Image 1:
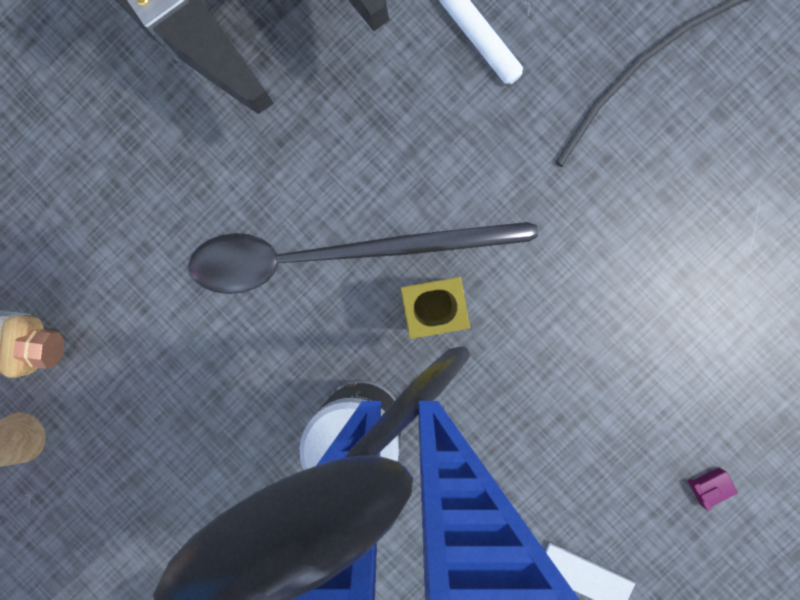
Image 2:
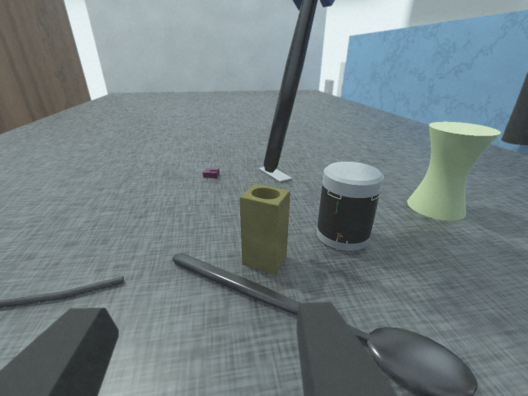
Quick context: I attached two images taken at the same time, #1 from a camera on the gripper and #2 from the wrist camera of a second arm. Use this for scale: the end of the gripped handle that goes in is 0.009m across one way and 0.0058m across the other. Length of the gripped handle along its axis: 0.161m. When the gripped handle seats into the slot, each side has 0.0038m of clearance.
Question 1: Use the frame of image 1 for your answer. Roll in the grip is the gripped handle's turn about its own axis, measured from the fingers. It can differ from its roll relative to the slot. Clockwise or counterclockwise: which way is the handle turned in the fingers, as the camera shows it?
counterclockwise
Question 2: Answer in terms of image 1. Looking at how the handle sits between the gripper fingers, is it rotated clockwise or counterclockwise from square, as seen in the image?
Counterclockwise
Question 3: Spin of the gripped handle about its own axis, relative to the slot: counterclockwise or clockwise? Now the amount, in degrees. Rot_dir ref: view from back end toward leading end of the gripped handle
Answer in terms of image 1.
Counterclockwise, 3°
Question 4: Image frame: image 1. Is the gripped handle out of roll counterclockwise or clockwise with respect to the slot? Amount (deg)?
Counterclockwise, 3°
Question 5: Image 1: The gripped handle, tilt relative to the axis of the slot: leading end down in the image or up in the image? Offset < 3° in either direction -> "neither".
neither
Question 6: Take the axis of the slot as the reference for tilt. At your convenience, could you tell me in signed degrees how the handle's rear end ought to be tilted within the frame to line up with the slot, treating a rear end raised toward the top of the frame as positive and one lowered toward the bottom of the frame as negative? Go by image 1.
+2°
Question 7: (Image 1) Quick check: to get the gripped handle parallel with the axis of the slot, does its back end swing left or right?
Right
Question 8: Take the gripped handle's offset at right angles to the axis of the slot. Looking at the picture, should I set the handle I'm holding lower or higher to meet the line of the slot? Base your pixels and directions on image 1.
higher
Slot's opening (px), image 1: (435, 307)
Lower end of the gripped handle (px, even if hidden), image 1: (458, 353)
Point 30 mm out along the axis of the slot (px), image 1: (438, 311)
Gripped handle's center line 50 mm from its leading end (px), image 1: (433, 379)
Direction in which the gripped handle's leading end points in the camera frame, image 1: [0.24, -0.05, 0.97]
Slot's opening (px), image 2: (265, 193)
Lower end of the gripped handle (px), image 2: (269, 171)
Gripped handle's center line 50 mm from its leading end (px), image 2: (289, 86)
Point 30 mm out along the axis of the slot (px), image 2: (266, 141)
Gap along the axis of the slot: 6 mm
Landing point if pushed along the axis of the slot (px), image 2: (268, 180)
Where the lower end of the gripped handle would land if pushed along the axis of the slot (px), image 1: (457, 351)
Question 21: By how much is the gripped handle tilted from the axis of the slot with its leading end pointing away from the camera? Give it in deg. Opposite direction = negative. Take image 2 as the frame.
5
